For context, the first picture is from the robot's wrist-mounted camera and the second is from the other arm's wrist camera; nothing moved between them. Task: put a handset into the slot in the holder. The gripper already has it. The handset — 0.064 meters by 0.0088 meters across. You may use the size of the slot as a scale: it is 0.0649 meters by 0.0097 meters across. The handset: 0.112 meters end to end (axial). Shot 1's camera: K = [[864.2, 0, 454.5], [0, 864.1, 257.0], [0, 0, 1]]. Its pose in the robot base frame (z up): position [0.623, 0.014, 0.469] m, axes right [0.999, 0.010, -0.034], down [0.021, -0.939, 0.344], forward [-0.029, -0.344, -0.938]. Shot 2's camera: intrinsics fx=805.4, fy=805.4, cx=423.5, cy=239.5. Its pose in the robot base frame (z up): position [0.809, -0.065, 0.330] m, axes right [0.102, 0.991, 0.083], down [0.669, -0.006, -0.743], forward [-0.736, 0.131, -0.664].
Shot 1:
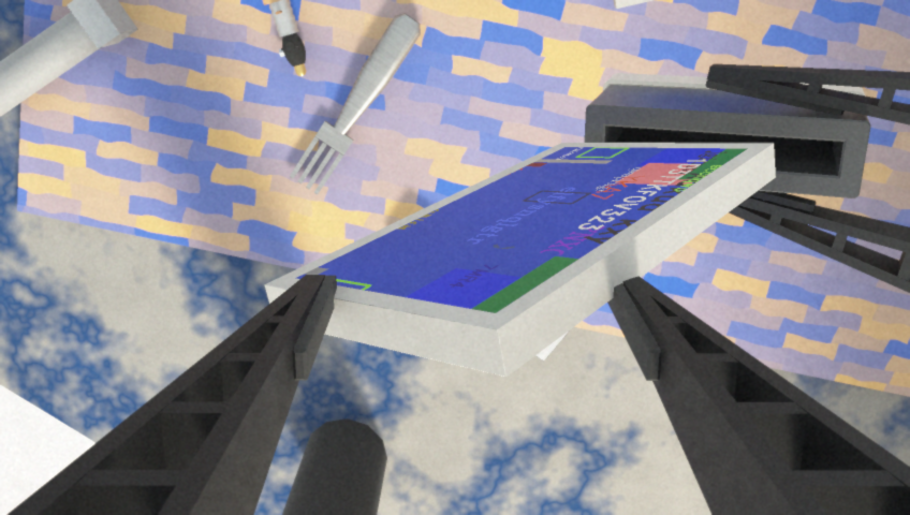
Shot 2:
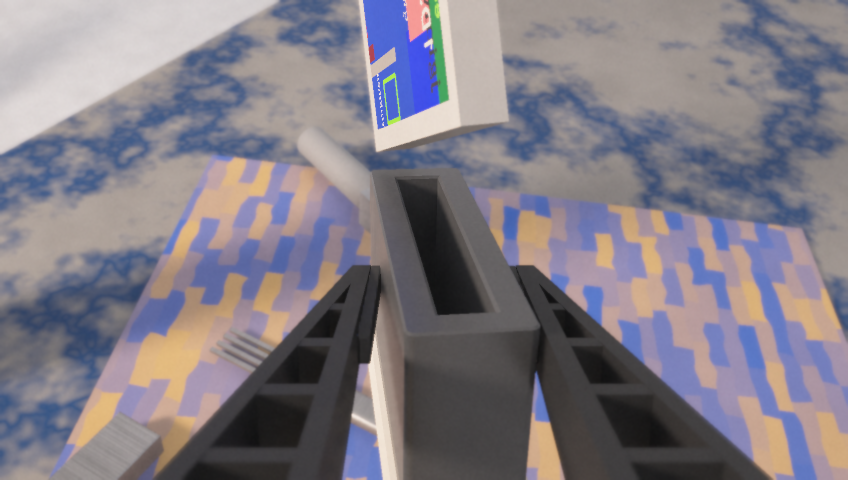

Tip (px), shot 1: (660, 158)
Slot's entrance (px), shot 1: (717, 150)
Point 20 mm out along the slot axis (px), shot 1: (712, 168)
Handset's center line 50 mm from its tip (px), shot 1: (556, 218)
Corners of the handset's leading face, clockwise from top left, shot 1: (562, 142), (773, 143), (775, 177), (566, 170)
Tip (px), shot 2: (430, 139)
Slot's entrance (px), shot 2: (437, 232)
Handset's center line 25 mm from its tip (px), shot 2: (417, 18)
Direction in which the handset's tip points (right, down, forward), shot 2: [0.11, 0.99, 0.07]
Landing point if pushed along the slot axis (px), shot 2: (429, 205)
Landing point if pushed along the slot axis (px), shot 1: (666, 145)
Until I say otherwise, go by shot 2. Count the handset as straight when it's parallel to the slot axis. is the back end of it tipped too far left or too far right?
left
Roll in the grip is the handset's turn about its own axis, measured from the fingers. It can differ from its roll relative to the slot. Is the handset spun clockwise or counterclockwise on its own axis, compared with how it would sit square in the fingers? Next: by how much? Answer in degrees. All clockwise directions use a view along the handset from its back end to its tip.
Counterclockwise, 14 deg
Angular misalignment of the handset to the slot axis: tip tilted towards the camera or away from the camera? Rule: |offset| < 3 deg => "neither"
Towards
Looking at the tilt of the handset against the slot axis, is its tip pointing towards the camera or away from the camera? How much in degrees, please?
Towards, 20 deg
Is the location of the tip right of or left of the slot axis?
Left
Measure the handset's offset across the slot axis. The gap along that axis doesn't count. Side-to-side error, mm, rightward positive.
-2 mm
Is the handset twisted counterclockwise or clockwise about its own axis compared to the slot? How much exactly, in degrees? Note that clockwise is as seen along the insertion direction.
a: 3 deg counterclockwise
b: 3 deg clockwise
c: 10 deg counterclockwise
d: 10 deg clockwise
c
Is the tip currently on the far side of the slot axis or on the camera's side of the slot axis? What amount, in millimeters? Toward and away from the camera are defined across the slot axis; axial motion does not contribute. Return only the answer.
Far side, 14 mm
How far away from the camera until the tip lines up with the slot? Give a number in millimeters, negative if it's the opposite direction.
-14
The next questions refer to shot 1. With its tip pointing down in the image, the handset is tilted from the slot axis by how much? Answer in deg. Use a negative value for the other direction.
-5
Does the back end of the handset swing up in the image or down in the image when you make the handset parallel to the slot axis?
Up
